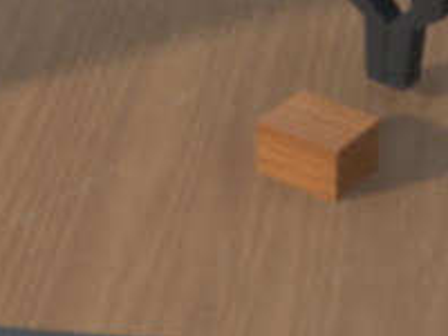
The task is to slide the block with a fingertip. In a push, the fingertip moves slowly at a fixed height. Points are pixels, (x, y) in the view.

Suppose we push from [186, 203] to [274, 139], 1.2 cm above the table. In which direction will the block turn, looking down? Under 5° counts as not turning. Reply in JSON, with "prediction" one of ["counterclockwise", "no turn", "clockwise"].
{"prediction": "clockwise"}
